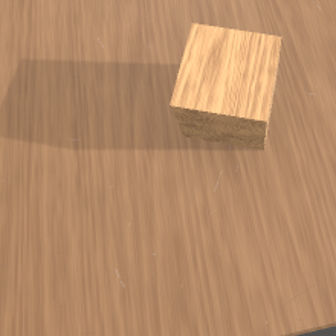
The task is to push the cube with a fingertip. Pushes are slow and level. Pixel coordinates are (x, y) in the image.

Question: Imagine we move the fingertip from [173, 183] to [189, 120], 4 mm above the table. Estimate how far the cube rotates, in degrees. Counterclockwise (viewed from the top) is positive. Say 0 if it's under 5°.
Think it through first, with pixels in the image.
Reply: In the image, it goes mostly up.
The center of mass is at [229, 89]. Projected to the push's height, it's at [231, 103].
The push's line passes left of the center of mass.
Pushing up, left of the center of mass, turns it clockwise.
Answer: -16
